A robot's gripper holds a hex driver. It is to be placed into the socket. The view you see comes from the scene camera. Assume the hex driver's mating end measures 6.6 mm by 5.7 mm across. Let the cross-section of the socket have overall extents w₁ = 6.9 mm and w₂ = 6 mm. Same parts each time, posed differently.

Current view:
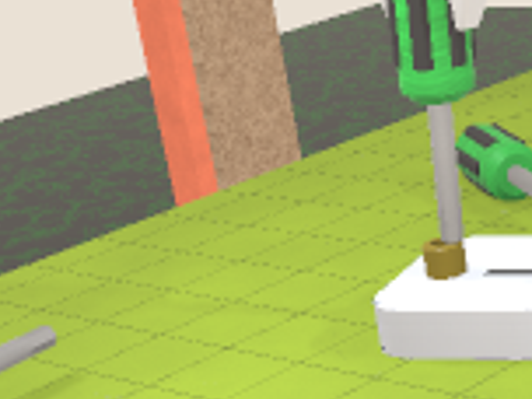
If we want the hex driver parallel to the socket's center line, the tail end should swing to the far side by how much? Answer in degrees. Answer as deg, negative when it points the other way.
1

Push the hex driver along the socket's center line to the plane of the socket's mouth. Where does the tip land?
x=452, y=242

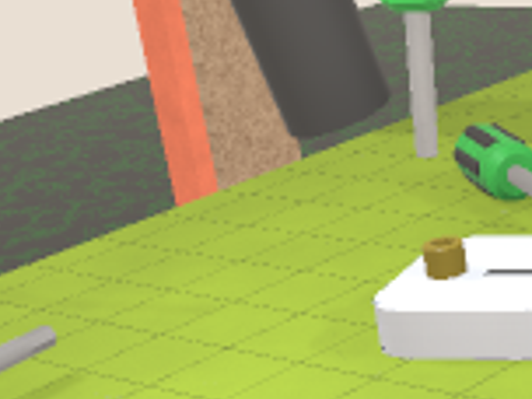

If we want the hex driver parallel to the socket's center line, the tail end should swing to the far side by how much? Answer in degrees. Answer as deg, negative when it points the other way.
2

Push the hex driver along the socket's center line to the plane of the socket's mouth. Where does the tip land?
x=440, y=244

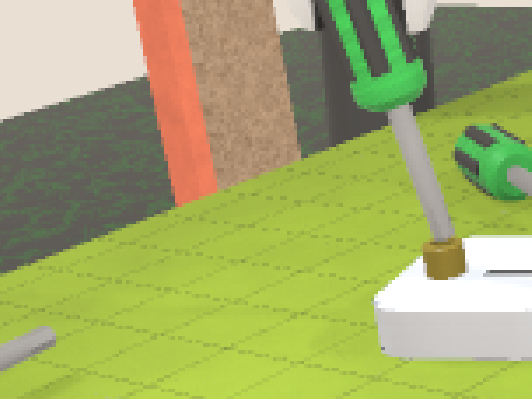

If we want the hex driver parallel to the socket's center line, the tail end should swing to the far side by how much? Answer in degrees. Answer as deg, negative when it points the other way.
0

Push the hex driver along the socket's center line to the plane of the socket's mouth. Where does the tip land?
x=446, y=242

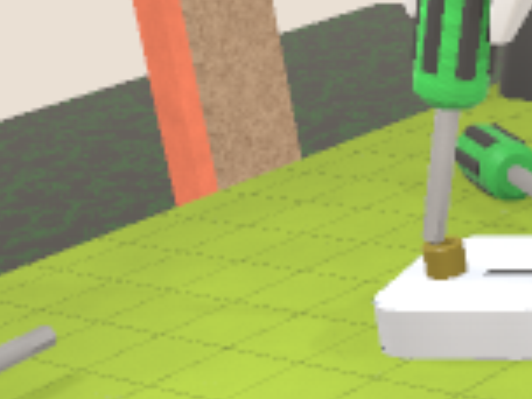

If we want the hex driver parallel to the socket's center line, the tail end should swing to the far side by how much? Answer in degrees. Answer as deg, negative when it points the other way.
7

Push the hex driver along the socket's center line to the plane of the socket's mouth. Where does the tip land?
x=433, y=242

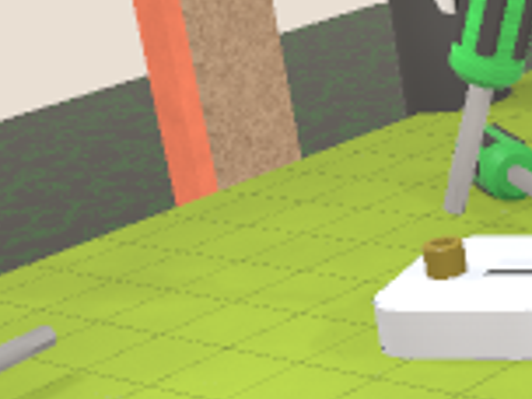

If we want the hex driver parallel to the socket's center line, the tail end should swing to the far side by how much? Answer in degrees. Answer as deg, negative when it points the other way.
10

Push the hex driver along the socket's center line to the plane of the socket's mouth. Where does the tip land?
x=456, y=229

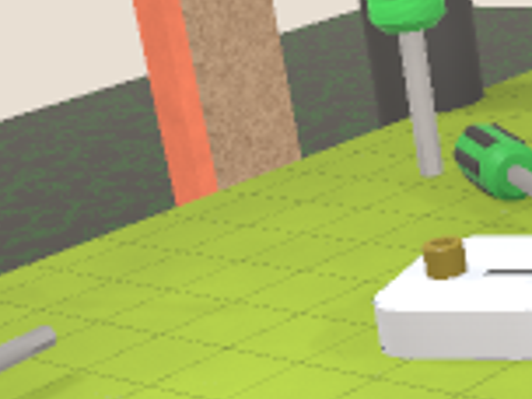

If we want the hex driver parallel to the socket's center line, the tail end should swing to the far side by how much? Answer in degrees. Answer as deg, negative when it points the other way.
0

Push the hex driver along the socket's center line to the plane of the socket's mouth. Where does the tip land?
x=442, y=242

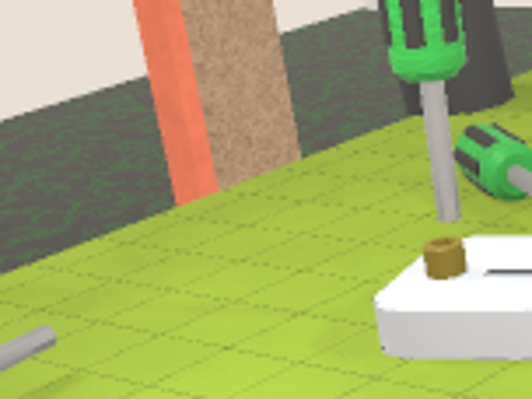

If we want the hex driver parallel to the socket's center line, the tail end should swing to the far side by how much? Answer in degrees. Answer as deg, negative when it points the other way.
1

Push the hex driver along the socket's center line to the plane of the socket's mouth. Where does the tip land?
x=453, y=242

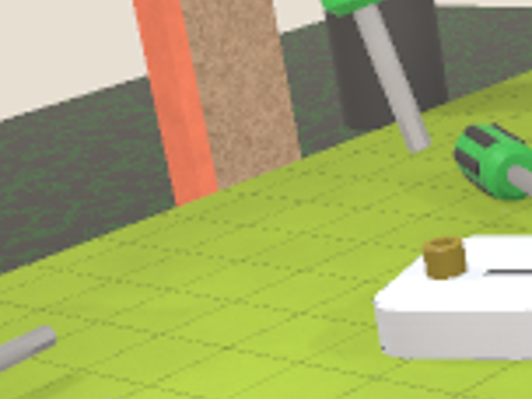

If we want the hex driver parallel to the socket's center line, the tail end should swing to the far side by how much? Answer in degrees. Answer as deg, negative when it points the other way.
-6

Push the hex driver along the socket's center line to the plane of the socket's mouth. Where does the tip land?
x=435, y=247
